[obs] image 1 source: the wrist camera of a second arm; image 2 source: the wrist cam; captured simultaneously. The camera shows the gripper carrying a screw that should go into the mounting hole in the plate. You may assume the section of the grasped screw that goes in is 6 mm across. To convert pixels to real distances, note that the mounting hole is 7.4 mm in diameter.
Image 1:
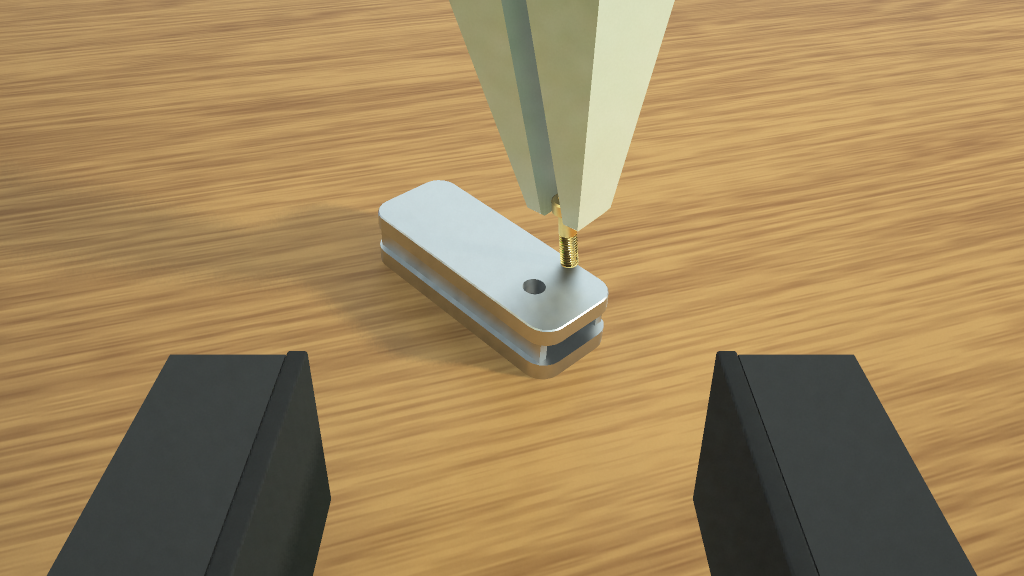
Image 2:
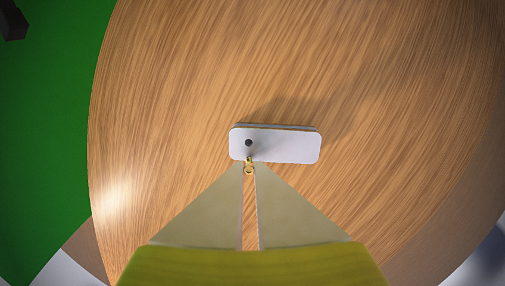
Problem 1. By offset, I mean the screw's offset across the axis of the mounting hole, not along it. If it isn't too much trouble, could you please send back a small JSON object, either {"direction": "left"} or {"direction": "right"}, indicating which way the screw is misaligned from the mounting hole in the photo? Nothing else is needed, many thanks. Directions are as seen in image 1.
{"direction": "right"}
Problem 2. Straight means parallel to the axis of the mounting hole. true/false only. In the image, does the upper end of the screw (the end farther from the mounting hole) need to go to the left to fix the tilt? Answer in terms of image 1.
false
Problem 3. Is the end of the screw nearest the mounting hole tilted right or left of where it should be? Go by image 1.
right
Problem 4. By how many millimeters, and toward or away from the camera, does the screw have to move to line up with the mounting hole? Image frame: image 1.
12.9 mm toward the camera.
